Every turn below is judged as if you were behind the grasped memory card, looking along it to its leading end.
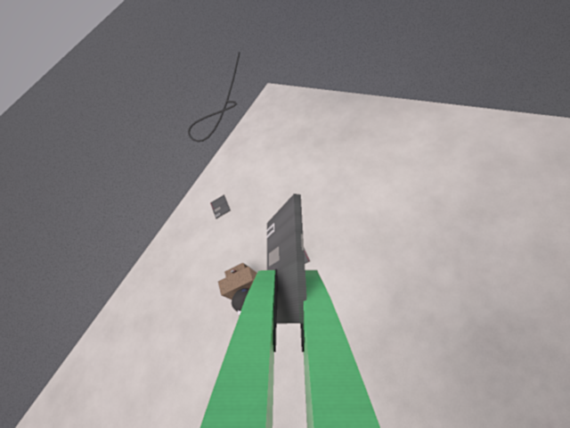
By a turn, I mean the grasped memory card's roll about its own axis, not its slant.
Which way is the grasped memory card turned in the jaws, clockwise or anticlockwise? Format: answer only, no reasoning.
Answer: Clockwise

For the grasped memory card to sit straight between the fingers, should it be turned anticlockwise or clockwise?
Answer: Anticlockwise
